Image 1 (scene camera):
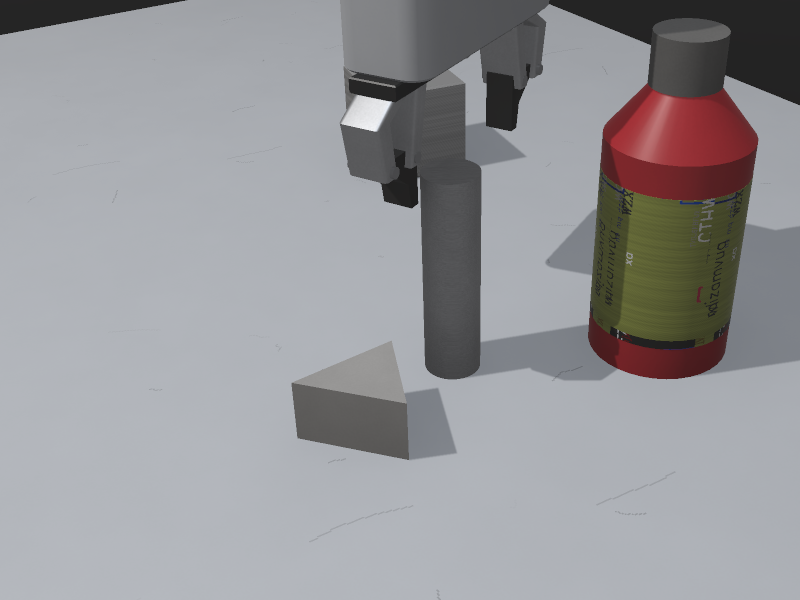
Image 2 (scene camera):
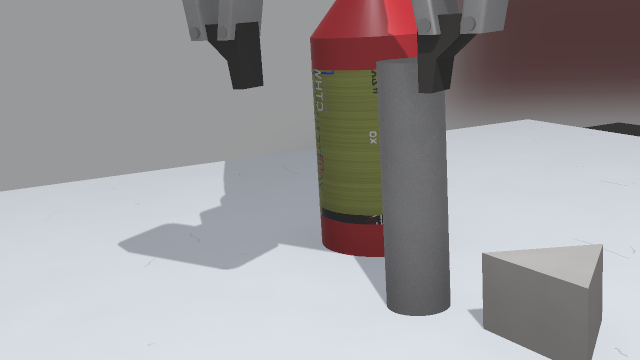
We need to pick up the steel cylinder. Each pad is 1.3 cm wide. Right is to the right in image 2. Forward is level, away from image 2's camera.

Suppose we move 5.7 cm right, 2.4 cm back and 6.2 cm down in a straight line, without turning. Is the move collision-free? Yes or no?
No
